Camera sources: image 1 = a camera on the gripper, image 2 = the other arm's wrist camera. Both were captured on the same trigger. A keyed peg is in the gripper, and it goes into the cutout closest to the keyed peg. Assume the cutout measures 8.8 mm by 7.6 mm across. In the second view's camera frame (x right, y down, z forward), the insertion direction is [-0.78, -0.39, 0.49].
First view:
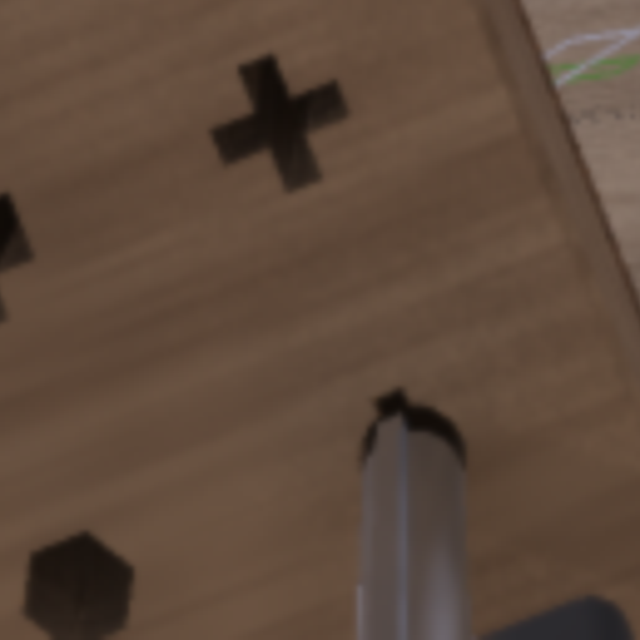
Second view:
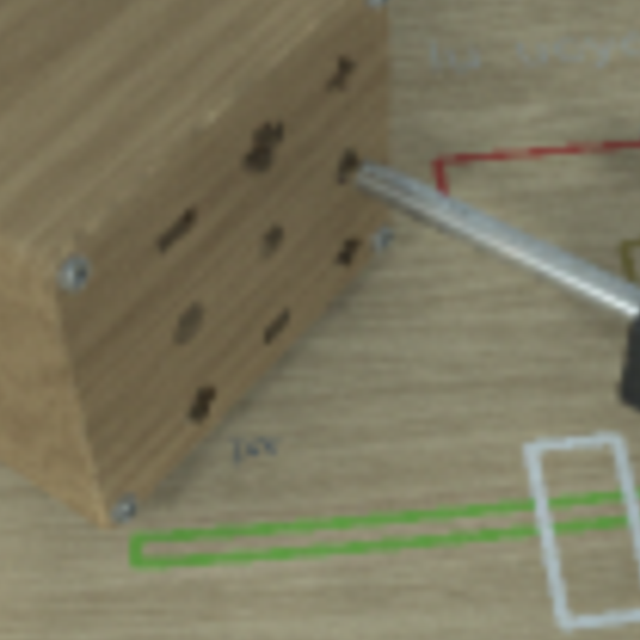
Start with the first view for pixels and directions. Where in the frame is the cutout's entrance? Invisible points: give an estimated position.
(412, 458)
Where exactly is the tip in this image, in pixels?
(413, 480)
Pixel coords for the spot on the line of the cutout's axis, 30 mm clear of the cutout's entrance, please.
(415, 623)
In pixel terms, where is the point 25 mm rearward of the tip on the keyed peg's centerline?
(414, 619)
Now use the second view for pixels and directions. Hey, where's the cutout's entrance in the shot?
(346, 166)
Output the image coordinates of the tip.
(363, 175)
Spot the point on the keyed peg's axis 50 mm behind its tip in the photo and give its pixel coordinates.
(572, 277)
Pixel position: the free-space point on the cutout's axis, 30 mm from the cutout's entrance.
(468, 225)
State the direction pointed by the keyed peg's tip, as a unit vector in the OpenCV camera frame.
[-0.78, -0.39, 0.49]
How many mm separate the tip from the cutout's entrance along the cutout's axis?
4.3 mm
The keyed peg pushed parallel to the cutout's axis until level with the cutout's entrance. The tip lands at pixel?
(346, 167)
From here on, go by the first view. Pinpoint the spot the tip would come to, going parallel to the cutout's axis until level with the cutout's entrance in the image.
(412, 459)
